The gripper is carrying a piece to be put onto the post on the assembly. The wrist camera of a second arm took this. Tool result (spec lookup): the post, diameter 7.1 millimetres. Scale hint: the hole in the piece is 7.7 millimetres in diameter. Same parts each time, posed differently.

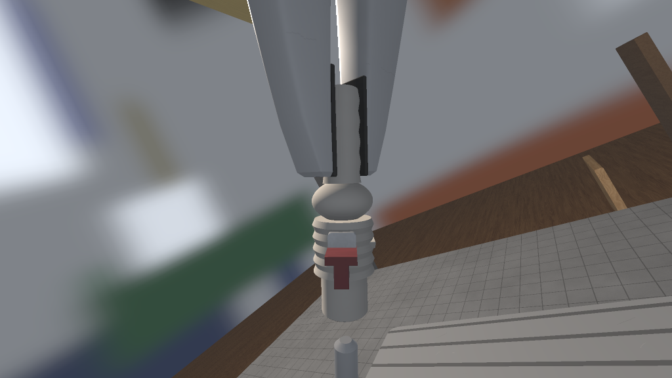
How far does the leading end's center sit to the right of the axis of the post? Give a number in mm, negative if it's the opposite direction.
0
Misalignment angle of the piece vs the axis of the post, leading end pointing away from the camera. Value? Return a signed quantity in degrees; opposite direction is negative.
0
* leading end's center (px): (344, 309)
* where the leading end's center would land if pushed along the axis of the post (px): (345, 339)

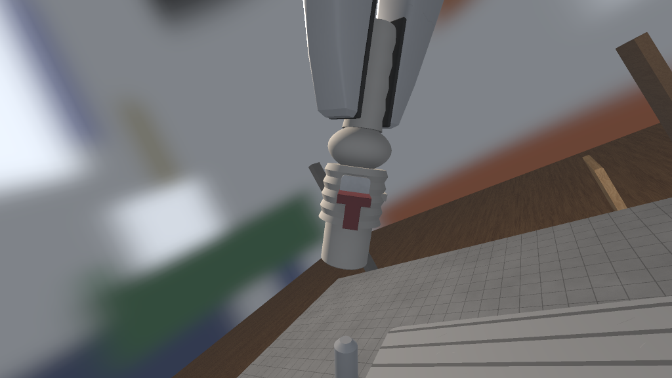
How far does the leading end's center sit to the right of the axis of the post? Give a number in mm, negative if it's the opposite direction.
0
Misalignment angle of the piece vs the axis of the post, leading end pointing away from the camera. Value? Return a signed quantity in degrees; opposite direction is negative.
4
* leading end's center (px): (343, 259)
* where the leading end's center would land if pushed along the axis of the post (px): (345, 339)

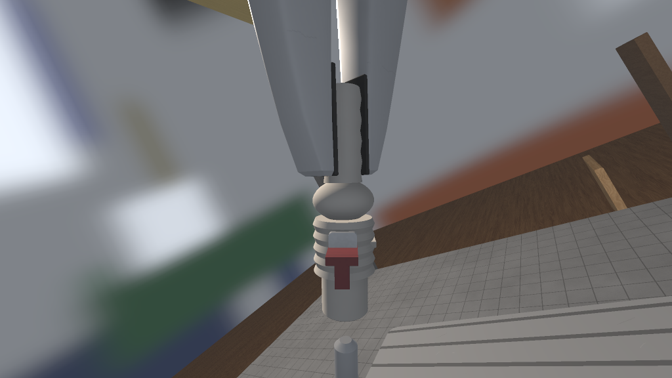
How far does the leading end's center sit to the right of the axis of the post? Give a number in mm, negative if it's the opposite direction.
0
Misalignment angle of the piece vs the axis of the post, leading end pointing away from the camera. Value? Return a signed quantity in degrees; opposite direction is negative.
1
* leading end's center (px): (345, 308)
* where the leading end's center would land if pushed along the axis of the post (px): (345, 339)

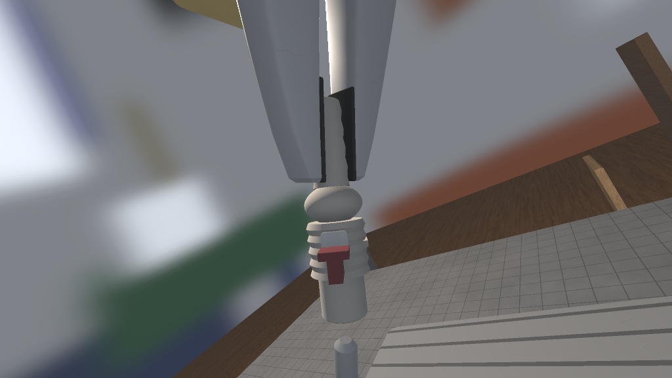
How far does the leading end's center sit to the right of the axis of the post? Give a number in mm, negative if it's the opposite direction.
0
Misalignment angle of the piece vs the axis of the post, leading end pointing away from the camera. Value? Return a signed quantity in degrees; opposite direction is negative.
-6
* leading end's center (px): (344, 312)
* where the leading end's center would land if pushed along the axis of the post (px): (345, 339)

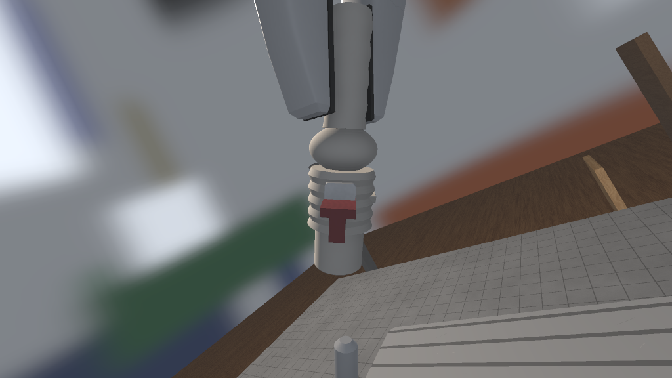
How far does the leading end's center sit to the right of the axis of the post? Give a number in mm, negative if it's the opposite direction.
-2
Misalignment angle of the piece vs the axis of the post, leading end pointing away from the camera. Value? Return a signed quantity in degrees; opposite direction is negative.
10
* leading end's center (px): (337, 262)
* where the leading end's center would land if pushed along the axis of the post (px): (339, 343)

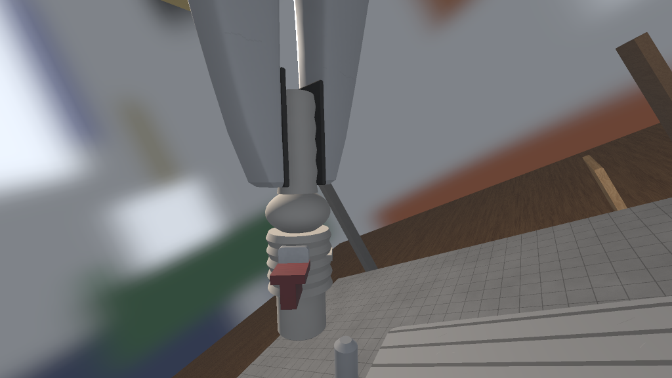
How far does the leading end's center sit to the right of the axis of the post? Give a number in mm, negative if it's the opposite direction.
-13
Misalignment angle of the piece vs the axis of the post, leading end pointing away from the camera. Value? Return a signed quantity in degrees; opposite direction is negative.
0
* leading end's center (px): (302, 325)
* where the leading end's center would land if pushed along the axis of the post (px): (303, 349)

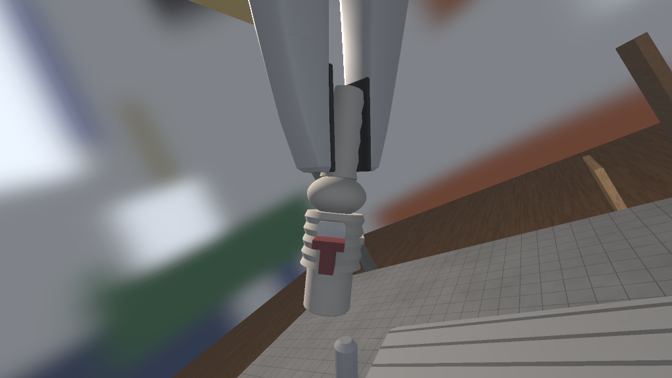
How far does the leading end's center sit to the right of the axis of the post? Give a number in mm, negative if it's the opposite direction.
-5
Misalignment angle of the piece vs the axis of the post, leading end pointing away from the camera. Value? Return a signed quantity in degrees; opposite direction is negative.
-5
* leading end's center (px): (326, 306)
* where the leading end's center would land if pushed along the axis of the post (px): (327, 342)

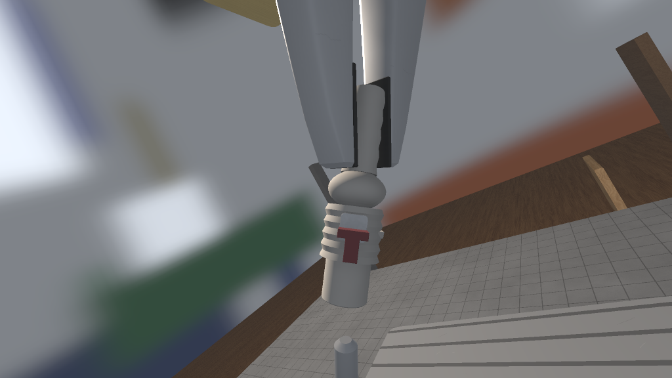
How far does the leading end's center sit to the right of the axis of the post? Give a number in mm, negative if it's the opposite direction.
0
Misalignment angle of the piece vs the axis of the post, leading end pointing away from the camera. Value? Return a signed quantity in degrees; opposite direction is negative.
-8
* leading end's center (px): (344, 299)
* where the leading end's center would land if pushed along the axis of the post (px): (345, 340)
